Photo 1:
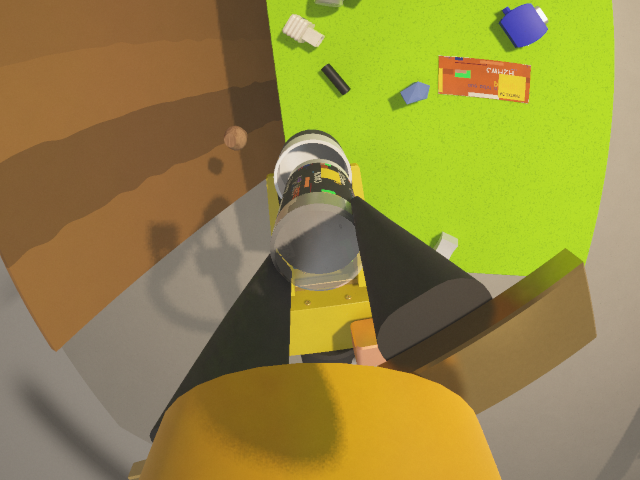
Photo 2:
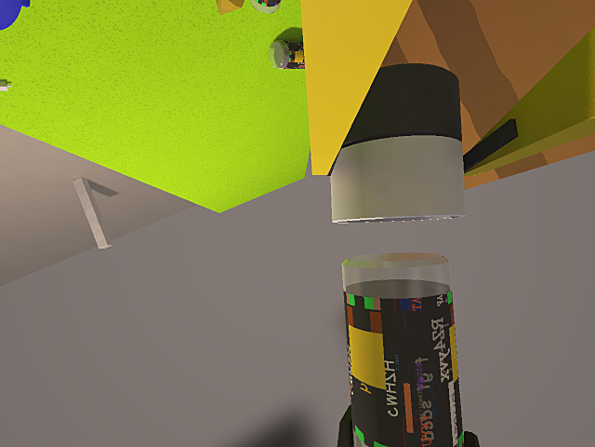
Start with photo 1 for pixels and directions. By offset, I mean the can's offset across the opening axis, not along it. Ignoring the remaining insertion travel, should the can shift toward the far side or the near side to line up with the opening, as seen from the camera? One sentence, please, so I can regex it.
It should shift toward the near side.
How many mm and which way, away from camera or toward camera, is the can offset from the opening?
4 mm away from the camera.
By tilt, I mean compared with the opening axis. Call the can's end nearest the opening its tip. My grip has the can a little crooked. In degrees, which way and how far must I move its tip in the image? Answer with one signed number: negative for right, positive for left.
2°
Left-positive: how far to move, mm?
3 mm
